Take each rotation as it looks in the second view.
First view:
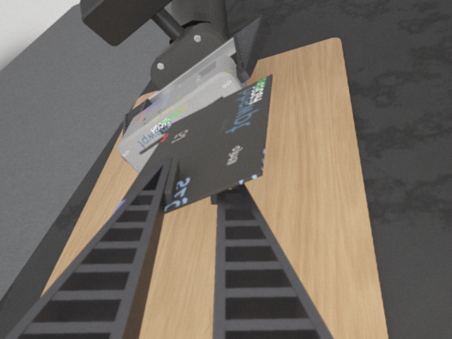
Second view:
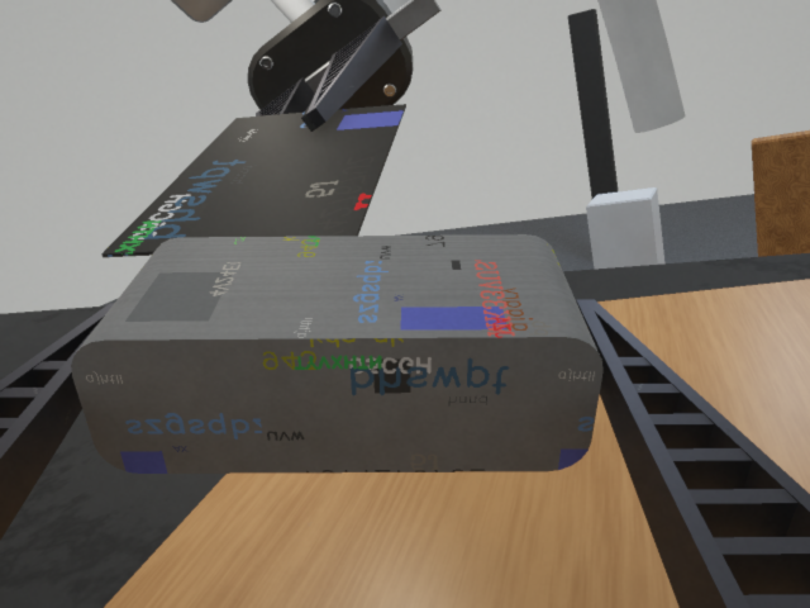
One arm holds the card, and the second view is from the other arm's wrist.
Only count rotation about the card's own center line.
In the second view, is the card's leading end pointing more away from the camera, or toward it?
Toward

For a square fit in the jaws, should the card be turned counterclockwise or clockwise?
Counterclockwise
